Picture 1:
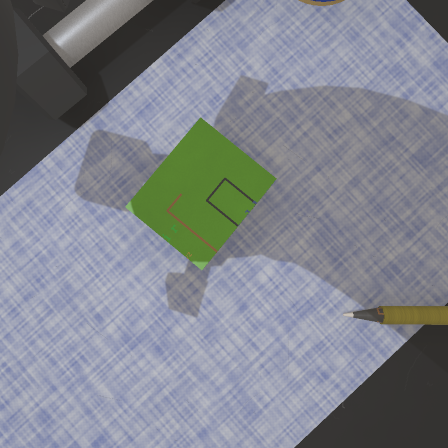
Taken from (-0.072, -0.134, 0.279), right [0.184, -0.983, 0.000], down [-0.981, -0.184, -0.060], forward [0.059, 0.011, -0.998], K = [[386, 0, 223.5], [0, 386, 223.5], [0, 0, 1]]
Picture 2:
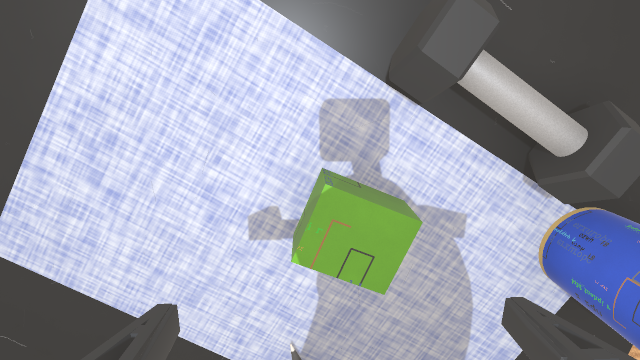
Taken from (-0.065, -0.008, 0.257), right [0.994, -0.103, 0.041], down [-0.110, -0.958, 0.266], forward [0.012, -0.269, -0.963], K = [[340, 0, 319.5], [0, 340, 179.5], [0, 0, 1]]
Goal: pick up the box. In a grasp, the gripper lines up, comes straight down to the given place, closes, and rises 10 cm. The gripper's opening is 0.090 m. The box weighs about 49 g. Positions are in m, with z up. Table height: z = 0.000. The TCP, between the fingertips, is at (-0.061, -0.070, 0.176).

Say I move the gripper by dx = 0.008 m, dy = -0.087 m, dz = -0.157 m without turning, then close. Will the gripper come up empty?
Yes.
